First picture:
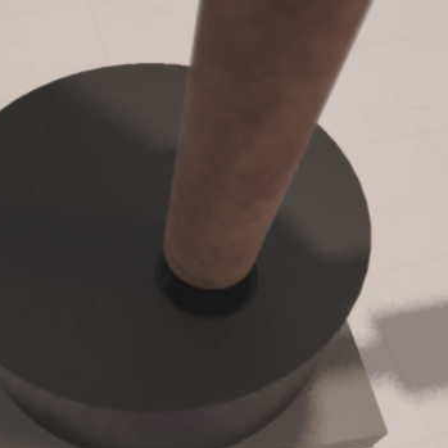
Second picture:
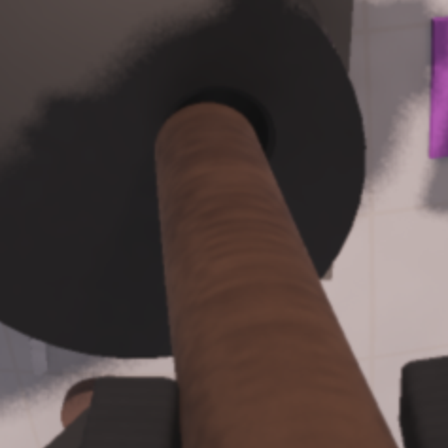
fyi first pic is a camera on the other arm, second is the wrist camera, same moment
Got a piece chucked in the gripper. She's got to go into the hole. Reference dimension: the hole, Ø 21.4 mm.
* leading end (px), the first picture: (209, 247)
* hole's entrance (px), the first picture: (206, 274)
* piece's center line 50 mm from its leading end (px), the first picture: (260, 73)
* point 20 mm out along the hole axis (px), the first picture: (214, 221)
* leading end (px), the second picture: (206, 150)
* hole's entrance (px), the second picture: (218, 138)
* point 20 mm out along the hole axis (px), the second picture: (218, 181)
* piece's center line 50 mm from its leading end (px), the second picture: (239, 278)
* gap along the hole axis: 7 mm
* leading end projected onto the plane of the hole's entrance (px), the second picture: (206, 135)
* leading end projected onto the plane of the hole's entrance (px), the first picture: (207, 265)
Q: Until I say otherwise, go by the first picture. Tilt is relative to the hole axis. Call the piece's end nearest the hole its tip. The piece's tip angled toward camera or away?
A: away
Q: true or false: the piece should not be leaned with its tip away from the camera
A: true
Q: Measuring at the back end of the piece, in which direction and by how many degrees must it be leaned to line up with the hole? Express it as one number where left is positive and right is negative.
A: +5°
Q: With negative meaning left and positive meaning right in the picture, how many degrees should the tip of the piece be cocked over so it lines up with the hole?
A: 5°
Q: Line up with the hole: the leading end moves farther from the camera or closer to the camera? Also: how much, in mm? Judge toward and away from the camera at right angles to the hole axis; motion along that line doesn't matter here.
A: closer, 2 mm
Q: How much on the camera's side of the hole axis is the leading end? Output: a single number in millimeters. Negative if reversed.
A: -2
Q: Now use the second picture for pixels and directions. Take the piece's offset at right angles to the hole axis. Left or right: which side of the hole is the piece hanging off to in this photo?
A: left
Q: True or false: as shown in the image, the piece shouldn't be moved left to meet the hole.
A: True
